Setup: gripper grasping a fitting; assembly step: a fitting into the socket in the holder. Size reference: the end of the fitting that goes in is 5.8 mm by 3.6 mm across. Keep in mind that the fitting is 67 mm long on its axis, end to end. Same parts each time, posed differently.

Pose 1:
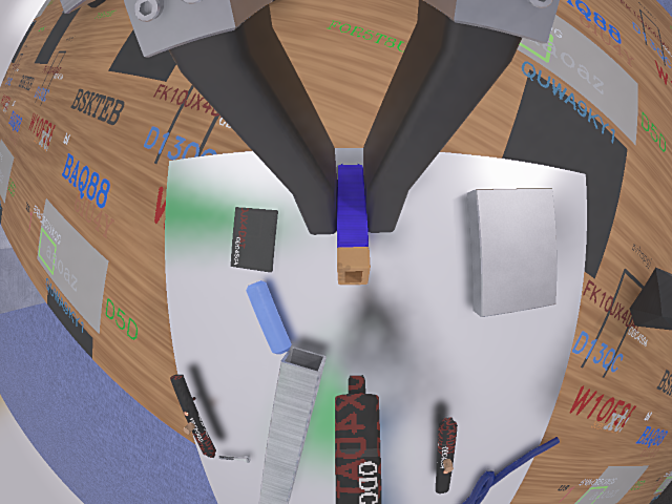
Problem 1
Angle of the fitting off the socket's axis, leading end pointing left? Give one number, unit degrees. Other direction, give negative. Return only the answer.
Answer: -1
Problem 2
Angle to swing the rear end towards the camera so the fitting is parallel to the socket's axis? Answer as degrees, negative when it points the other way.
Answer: -11
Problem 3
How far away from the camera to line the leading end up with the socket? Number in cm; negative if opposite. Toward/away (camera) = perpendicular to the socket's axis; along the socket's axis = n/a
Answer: +0.15
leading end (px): [356, 378]
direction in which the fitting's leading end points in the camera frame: [-0.01, -0.74, 0.67]
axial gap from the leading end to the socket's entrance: 2.54 cm

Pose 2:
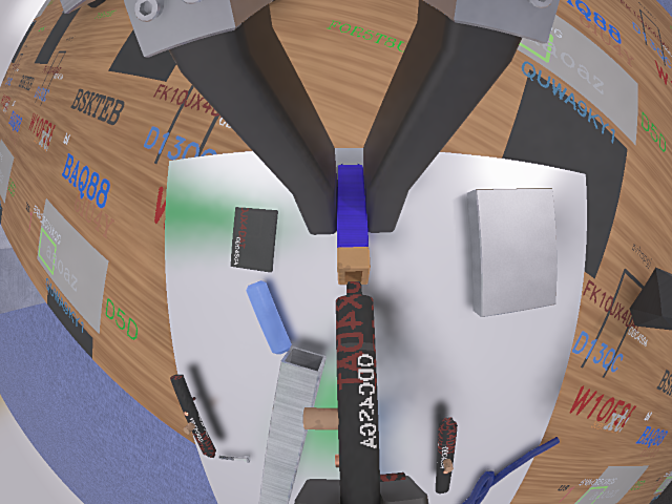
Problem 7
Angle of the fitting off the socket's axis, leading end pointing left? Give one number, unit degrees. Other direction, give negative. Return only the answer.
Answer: 0
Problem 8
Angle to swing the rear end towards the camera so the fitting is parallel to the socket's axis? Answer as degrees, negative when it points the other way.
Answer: 0
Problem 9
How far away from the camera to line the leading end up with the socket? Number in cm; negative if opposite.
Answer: 0.00
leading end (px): [353, 285]
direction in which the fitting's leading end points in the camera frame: [-0.02, -0.85, 0.52]
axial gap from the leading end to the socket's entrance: 0.22 cm

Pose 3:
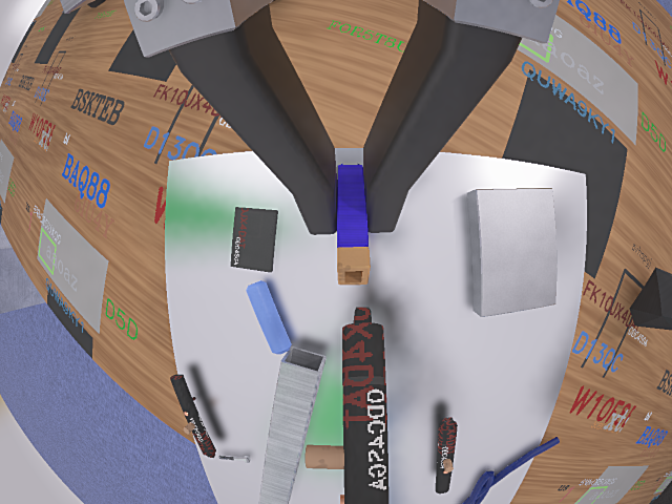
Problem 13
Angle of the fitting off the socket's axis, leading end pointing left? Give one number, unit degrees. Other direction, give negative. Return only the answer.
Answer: -1
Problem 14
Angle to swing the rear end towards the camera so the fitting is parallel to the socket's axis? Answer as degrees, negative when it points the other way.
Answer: -3
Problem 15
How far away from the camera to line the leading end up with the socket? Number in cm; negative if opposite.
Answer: +0.33
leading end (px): [361, 311]
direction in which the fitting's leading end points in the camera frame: [-0.01, -0.83, 0.56]
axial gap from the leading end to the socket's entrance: 1.03 cm

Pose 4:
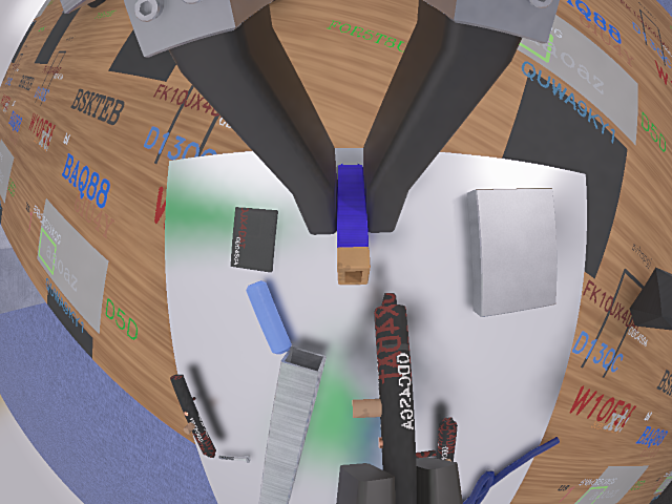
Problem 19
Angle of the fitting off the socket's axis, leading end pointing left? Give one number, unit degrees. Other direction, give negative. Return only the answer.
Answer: 0
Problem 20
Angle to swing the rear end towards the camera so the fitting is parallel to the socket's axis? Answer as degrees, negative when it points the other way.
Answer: 0
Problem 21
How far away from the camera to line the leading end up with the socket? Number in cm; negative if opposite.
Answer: -1.39
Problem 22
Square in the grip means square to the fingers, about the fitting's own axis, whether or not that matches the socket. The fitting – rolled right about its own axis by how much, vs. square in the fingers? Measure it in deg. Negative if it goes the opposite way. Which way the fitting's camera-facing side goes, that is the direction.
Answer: -16
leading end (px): [388, 295]
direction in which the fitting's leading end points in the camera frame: [-0.02, -0.85, 0.52]
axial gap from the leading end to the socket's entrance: 0.02 cm

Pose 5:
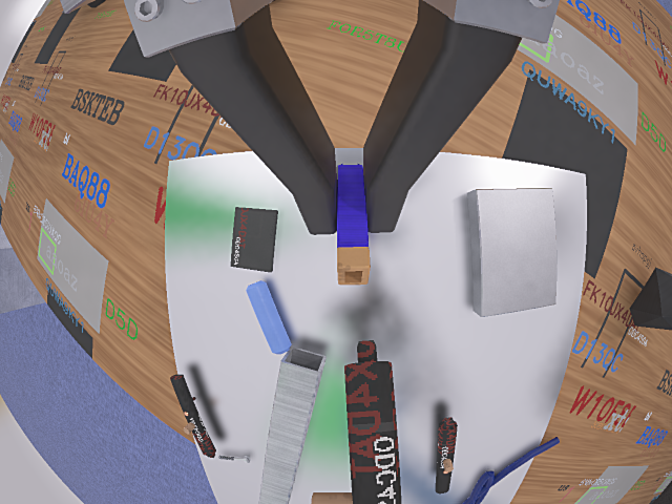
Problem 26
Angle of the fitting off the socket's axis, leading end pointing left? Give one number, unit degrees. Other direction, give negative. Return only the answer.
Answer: +2
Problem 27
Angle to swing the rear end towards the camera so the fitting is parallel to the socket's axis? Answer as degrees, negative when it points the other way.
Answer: -2
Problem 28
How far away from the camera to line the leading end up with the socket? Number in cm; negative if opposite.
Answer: +0.86
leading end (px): [366, 343]
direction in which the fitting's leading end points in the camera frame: [-0.05, -0.83, 0.56]
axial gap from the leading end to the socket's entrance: 1.92 cm

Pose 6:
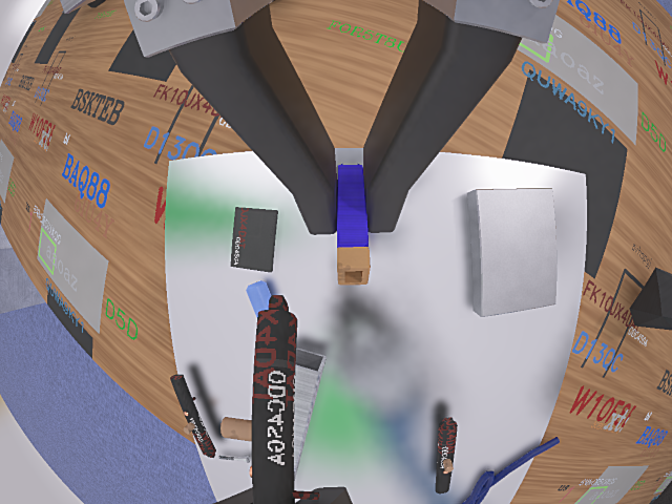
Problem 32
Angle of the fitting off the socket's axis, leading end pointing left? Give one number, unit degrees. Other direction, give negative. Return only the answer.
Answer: 0
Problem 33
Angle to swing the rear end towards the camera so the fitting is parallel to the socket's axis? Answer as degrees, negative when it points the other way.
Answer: 0
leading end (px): [279, 298]
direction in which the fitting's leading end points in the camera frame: [-0.02, -0.85, 0.52]
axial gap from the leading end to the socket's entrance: 0.61 cm

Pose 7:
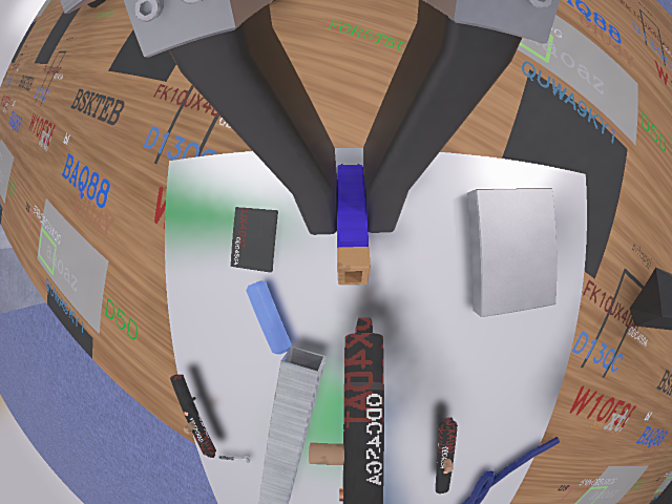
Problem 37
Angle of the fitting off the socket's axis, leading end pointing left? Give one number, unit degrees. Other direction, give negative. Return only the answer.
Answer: -2
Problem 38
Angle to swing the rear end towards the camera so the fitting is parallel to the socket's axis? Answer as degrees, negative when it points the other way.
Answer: -2
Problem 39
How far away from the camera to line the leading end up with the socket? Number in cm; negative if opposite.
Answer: -0.24
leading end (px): [363, 320]
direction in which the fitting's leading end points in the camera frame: [0.01, -0.83, 0.56]
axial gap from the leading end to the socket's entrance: 1.09 cm

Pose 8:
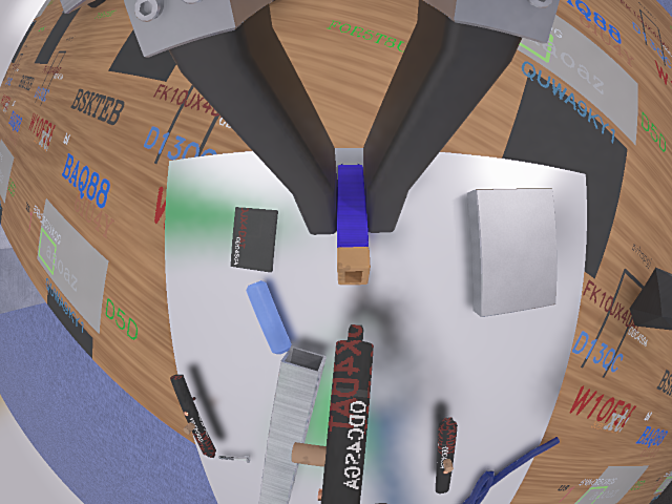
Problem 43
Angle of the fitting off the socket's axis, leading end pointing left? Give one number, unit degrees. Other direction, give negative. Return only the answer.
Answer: -6
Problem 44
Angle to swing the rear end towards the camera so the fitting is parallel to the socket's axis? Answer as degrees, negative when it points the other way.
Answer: -2
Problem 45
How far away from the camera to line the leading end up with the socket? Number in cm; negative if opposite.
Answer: -0.39
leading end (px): [356, 327]
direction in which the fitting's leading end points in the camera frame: [0.08, -0.83, 0.55]
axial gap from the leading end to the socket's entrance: 1.22 cm
